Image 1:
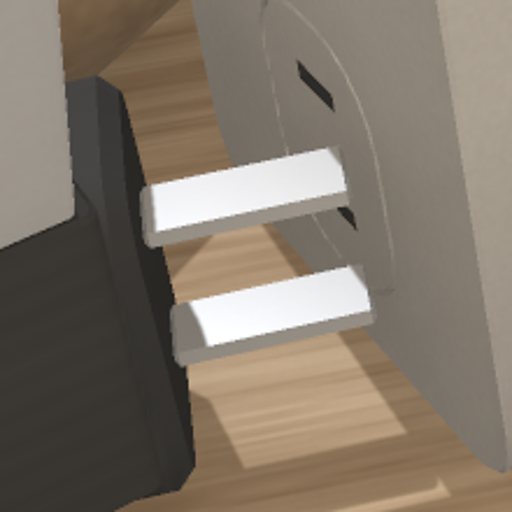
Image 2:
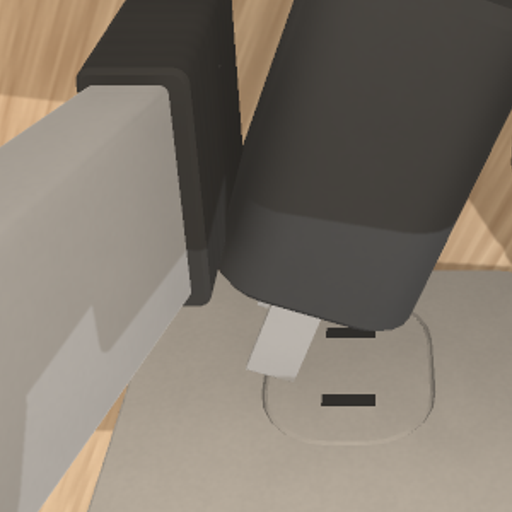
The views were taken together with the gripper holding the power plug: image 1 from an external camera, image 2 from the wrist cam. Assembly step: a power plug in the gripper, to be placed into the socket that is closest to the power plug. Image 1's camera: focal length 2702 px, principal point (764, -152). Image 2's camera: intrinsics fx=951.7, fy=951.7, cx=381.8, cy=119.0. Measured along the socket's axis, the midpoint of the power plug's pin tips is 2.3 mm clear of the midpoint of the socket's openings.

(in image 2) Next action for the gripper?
Swing the power plug's rear end 20° left, pivoting on its leading end. Move the power plug 9.8 mm right and 3.1 mm closer to the camera. Then guide it straight in.

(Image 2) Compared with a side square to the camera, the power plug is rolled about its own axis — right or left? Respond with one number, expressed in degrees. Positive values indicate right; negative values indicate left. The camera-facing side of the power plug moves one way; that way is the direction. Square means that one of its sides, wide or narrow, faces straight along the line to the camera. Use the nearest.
10
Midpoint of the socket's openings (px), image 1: (326, 145)
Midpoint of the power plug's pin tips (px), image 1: (360, 234)
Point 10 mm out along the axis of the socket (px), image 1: (220, 191)
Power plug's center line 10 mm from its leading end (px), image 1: (240, 260)
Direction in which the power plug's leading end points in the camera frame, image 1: [0.97, -0.19, 0.17]
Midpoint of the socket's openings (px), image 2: (349, 364)
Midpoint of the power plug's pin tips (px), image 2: (274, 340)
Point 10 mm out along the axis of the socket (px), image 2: (348, 305)
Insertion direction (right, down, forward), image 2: [0.00, 0.88, 0.47]
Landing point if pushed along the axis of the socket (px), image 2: (275, 353)
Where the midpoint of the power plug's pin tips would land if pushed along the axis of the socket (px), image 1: (384, 223)

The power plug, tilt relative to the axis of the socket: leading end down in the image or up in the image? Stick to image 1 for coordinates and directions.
Down

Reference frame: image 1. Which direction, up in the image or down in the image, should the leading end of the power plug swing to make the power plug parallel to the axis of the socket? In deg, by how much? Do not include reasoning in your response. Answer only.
12° up

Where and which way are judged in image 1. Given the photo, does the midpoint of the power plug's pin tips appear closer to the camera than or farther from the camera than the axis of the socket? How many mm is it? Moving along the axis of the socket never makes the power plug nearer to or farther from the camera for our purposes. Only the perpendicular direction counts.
6.5 mm closer

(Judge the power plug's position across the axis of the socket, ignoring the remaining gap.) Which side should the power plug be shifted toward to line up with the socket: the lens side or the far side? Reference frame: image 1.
the far side
